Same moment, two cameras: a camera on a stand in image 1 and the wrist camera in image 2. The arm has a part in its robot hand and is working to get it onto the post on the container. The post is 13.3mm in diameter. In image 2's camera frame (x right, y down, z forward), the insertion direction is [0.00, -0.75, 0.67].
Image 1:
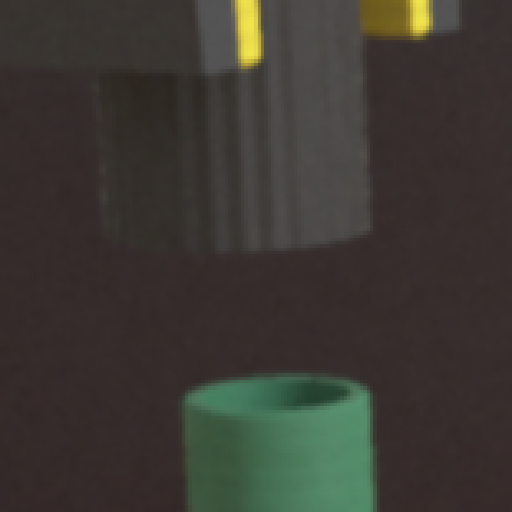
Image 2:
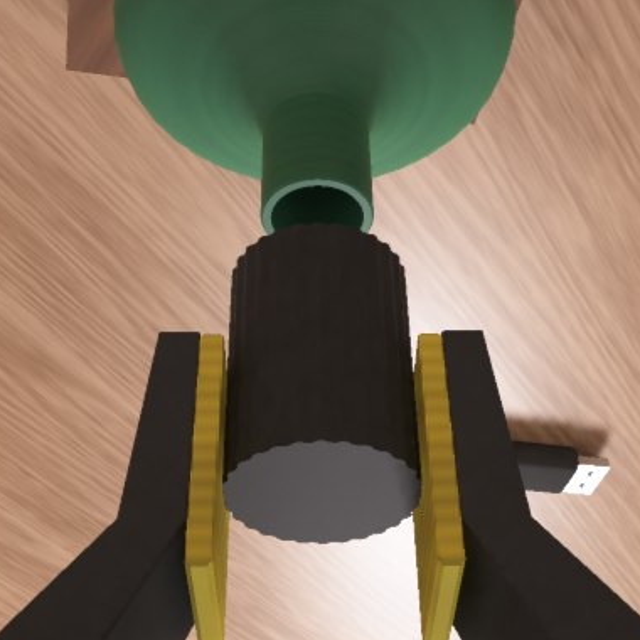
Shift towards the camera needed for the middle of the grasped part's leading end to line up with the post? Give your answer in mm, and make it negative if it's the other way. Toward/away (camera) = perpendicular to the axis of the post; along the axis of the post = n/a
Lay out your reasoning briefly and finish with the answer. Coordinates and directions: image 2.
Image 2: leading end at (318, 281), post at (317, 218)
Image 1: leading end at (237, 230), post at (276, 394)
Let g be the gap along the axis, d the offset away from image 2's camera, and s the offset to the right in image 2
s ≈ 0.0 mm
In image 2 it looks 6.9 mm out along the axis: 0.73 g + 0.69 d = 6.9
In image 1 it looks 12.1 mm out along the axis: 0.98 g - 0.12 d + 0.17 s = 12.1
Solving: g = 12.0 mm, d = -2.7 mm
Final answer: -2.7

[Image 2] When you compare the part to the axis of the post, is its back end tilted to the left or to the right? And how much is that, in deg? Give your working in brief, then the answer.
Leading end at (318, 281)
20 mm back along its center line: (321, 438)
If it were straight, that would be at (321, 438)
The difference has a component of 0.0 px to the left
At about 10.28 px/mm, that's 0.0 / 10.28 = 0.0 mm
Its back end leans asin(0.0 / 20) = 0° that way
Final answer: 0°
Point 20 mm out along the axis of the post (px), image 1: (262, 122)
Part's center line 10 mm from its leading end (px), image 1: (230, 93)
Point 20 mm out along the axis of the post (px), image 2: (319, 355)
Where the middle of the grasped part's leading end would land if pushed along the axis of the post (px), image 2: (317, 202)
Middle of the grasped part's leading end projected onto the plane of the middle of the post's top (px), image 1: (246, 391)
